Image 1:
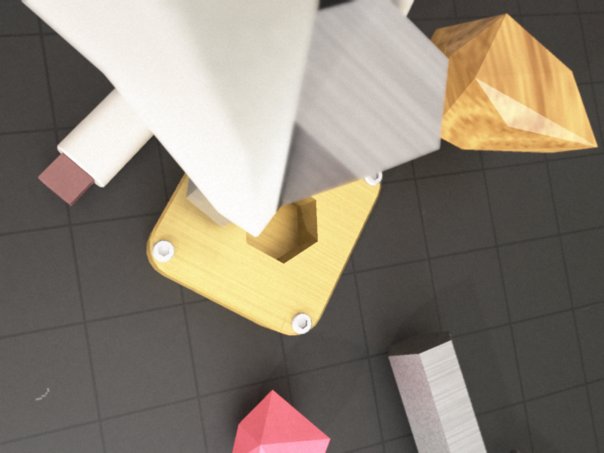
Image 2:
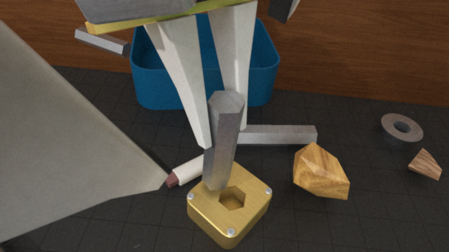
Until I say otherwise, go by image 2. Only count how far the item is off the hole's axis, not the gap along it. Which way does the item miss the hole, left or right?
left

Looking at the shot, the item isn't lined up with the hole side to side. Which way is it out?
Left

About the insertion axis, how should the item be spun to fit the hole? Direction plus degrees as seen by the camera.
CCW 10°

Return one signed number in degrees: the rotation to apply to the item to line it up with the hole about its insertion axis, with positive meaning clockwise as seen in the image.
-10

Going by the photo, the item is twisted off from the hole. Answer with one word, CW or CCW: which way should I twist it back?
CCW

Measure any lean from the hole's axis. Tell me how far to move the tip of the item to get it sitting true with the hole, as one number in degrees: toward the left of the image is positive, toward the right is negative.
-2°

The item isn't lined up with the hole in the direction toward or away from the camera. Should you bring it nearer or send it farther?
Nearer
